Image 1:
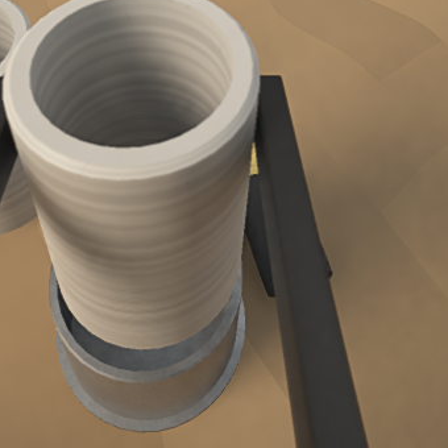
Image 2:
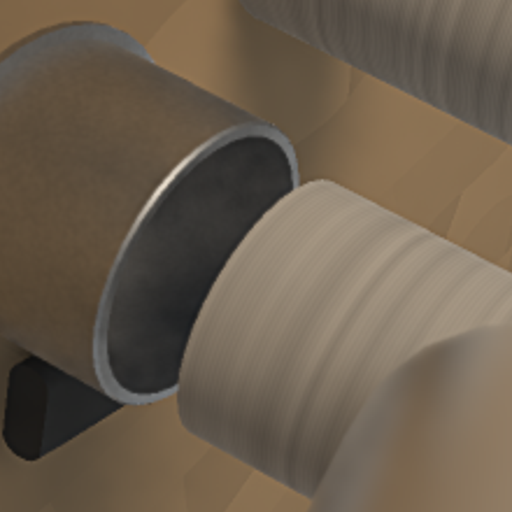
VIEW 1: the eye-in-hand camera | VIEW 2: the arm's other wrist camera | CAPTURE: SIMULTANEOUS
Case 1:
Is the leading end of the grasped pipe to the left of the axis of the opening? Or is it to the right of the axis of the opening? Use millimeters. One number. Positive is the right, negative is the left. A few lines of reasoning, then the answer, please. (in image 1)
Leading end at [149, 248], opening at [146, 270]
Gap along the axis ≈ 10.3 mm
Pushed straight in, it lands at [151, 269]
Its miss has a component of 5.5 px to the right
Scale that way ≈ 4.52 px/mm
Offset = 5.5 / 4.52 = 1.2 mm
Final answer: +1.2
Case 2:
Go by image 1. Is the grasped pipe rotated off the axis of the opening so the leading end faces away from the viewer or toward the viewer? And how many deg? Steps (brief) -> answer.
If it were straight, the grasped pipe would be seen about 26° from end-on
It's seen about 27° from end-on
Its back end leans 27 - 26 = 1° away from the viewer, so its leading end points toward the viewer
Final answer: 1 degree toward
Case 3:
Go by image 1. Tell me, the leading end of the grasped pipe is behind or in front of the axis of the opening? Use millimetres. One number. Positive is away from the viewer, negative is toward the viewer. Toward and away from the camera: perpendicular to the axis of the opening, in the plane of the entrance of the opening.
0.0
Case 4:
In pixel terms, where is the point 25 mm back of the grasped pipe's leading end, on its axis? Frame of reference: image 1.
[143, 182]
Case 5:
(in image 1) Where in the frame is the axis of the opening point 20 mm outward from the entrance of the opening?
[141, 226]
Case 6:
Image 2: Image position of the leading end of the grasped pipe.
[269, 309]
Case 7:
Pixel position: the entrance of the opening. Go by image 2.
[208, 267]
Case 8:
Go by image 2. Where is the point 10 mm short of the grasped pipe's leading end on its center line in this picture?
[332, 343]
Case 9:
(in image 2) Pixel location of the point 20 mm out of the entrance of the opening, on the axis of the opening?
[331, 334]
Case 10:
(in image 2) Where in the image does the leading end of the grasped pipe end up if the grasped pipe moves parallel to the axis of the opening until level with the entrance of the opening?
[206, 275]
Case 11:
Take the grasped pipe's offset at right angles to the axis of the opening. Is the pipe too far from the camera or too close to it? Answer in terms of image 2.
Too far from the camera, by 0.6 mm.
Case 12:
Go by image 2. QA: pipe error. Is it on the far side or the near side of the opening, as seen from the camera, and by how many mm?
Far side, 0.6 mm
